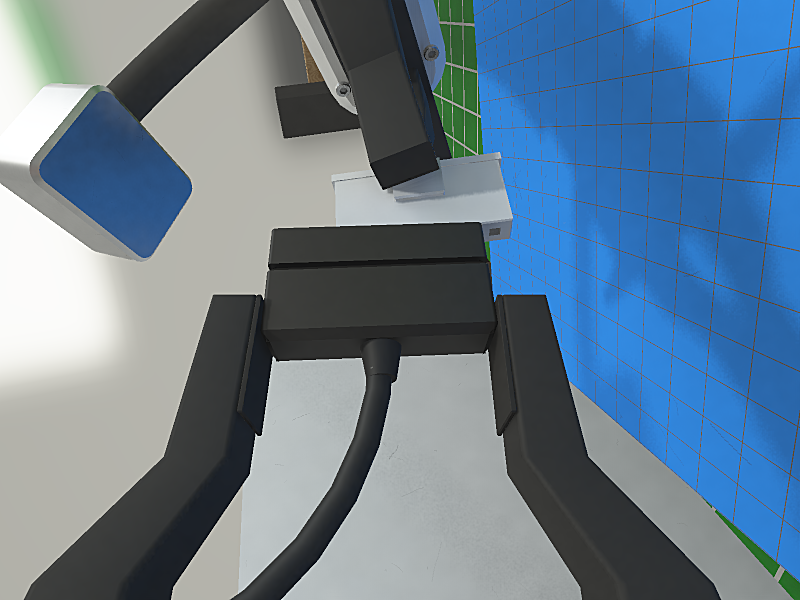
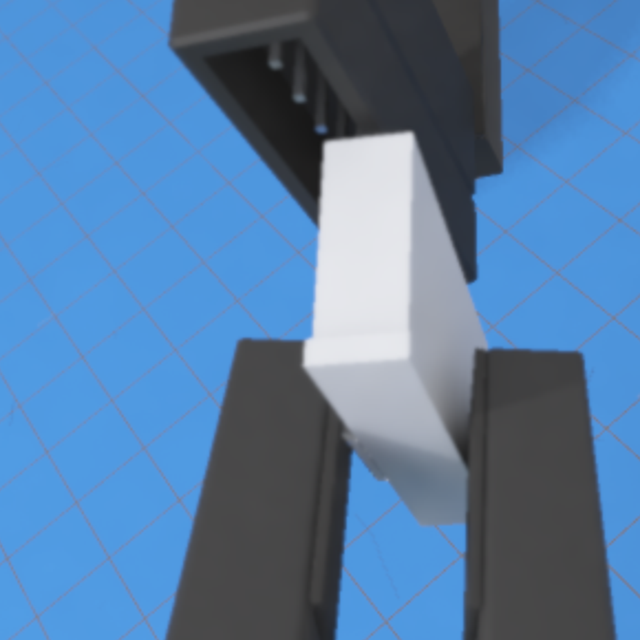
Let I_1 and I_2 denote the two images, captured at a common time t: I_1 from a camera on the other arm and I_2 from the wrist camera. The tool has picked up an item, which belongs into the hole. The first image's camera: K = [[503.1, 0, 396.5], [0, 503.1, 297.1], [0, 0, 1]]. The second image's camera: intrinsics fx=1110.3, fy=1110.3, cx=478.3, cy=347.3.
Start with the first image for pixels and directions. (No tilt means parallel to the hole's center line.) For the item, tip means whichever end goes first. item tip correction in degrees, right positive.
-2
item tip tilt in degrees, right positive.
2
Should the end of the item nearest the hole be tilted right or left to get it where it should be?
left
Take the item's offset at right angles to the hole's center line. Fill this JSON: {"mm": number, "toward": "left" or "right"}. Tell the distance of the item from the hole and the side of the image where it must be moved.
{"mm": 9.8, "toward": "left"}
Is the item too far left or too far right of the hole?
right
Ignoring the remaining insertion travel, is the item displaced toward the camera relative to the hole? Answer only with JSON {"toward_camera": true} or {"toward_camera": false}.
{"toward_camera": false}
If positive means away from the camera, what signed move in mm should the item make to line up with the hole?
-3.2 mm
